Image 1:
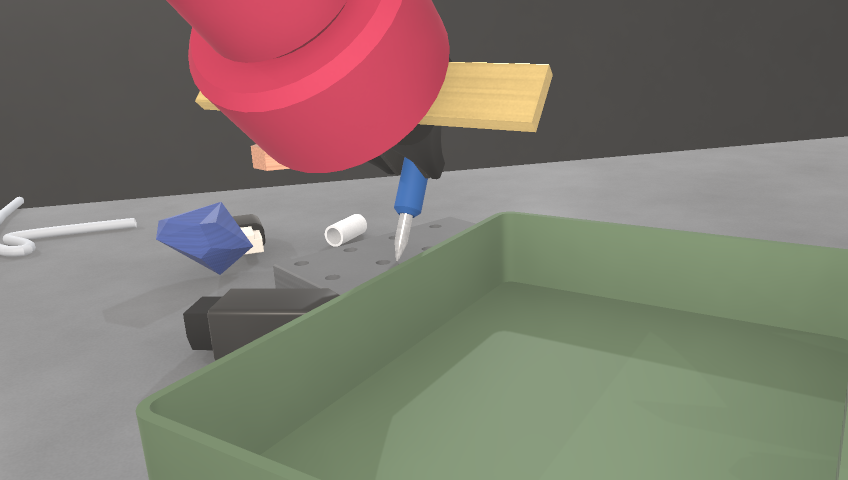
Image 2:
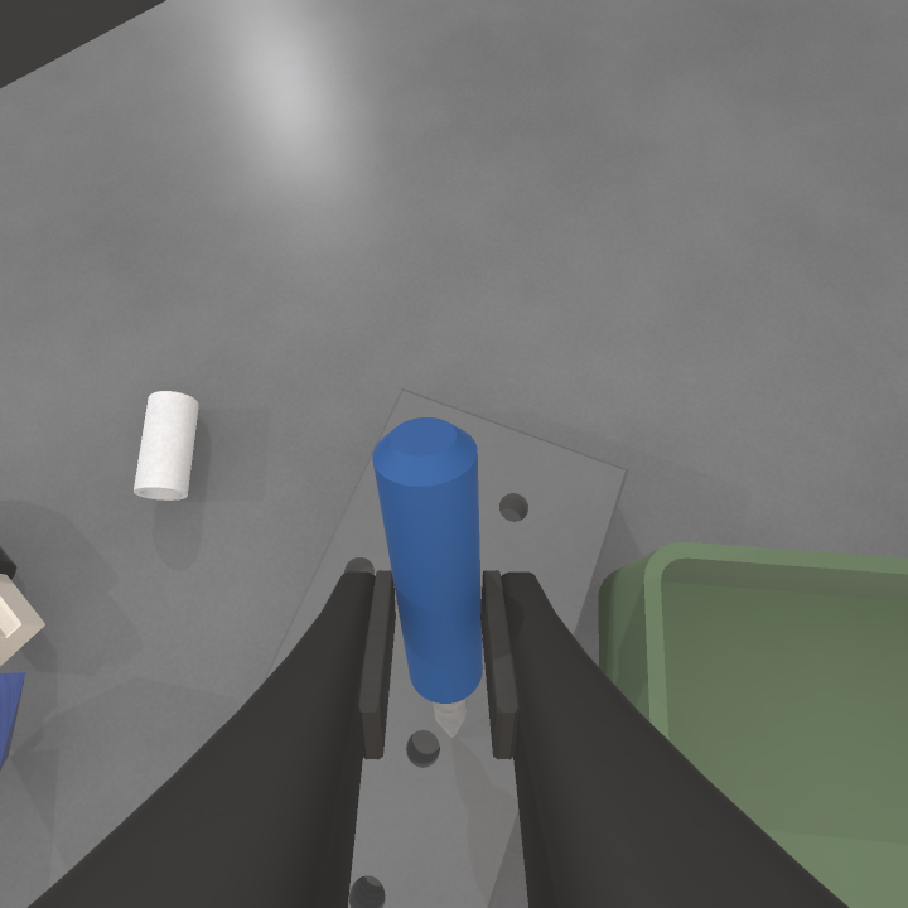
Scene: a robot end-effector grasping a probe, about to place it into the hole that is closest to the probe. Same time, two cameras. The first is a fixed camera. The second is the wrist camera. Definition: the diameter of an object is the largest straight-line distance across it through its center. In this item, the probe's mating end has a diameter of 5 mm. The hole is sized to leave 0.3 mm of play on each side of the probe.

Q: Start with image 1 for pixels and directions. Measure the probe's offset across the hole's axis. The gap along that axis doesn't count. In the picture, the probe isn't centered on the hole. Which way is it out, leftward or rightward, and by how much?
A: Rightward, 5.2 mm
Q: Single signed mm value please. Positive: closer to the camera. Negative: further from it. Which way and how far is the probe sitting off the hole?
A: 0.9
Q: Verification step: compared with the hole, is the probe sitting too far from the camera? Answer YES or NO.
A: NO
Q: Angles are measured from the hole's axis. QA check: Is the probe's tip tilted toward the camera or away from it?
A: The tip is tilted 30° toward the camera.
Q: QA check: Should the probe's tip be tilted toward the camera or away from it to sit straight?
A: The tip should be tilted 30° away from the camera.
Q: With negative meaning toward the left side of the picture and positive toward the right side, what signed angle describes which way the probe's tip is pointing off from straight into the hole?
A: -15°
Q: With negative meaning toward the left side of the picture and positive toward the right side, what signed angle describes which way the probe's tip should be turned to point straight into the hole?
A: +15°
